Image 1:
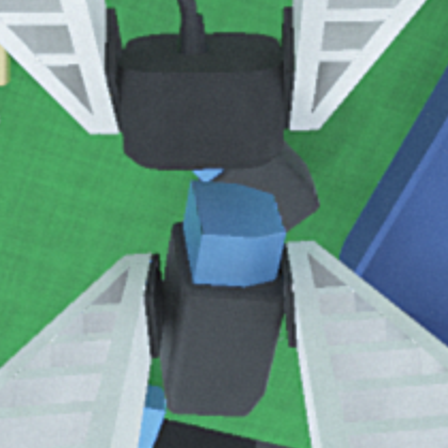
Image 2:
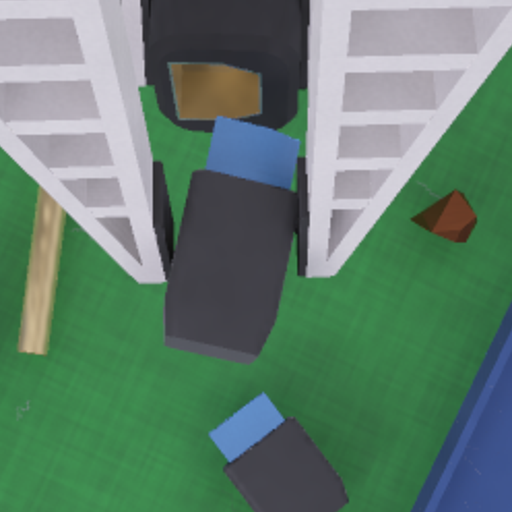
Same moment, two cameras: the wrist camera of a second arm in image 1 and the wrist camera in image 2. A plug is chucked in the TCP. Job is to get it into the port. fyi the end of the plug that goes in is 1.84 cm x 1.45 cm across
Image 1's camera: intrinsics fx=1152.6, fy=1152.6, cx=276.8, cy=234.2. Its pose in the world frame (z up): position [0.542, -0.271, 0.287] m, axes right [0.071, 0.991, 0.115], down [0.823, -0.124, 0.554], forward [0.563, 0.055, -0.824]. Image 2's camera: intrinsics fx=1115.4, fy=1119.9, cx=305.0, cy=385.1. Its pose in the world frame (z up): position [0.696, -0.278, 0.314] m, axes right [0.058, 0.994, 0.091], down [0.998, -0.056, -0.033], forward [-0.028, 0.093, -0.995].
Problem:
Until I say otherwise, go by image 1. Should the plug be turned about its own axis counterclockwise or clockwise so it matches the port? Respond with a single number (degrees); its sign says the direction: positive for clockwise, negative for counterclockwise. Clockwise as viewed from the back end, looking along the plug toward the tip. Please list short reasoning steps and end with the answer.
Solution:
Across its tip, its midline runs from (196, 205) to (279, 212)
Matched to the port, that would run from (196, 203) to (280, 215)
So it's rolled about 8° clockwise
Final answer: -8

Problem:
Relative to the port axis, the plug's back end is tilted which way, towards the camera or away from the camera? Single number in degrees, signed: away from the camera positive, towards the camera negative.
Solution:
11

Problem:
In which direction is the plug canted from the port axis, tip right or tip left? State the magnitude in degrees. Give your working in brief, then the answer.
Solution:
Tip at (238, 209)
30 mm back along its center line: (210, 349)
If it were straight, that would be at (241, 367)
The difference has a component of 30.3 px left
At about 5.53 px/mm, that's 30.3 / 5.53 = 5.5 mm
Its back end leans asin(5.5 / 30) = 11° that way, so its tip points right
Final answer: right, 11°

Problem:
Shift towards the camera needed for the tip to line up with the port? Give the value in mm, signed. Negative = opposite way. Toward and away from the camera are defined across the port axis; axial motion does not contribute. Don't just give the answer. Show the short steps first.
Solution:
Image 1: tip at (238, 209), port at (195, 145)
Image 2: tip at (255, 140), port at (217, 93)
Let g be the gap along the axis, d the offset away from image 1's camera, and s the offset to the right in image 1
s ≈ 7.0 mm
In image 1 it looks 11.0 mm out along the axis: 0.96 g - 0.28 d + 0.01 s = 11.0
In image 2 it looks 7.5 mm out along the axis: 0.87 g + 0.49 d - 0.03 s = 7.5
Solving: g = 10.5 mm, d = -3.0 mm
Final answer: -3.0
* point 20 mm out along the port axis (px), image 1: (199, 255)
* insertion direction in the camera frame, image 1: [0.00, -0.94, -0.35]
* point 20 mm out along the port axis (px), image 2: (213, 197)
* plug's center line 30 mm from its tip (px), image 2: (218, 309)
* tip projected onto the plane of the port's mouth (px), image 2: (256, 85)
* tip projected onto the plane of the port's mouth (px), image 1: (237, 149)
